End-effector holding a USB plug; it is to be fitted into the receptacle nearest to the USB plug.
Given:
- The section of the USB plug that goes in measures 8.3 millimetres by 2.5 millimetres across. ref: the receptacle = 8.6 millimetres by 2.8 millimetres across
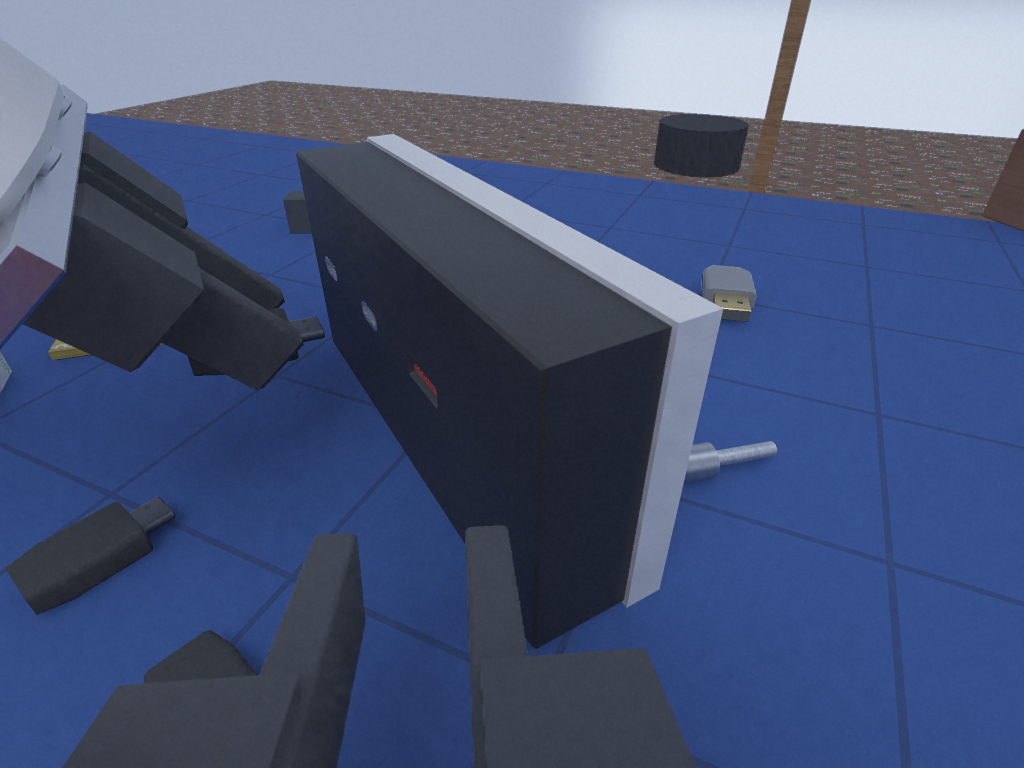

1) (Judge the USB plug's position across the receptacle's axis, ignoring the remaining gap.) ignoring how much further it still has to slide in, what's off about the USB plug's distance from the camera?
it's too far
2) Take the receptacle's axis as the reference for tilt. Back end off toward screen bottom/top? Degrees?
Toward screen top, 3.0°
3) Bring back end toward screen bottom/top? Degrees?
Toward screen bottom, 3.0°
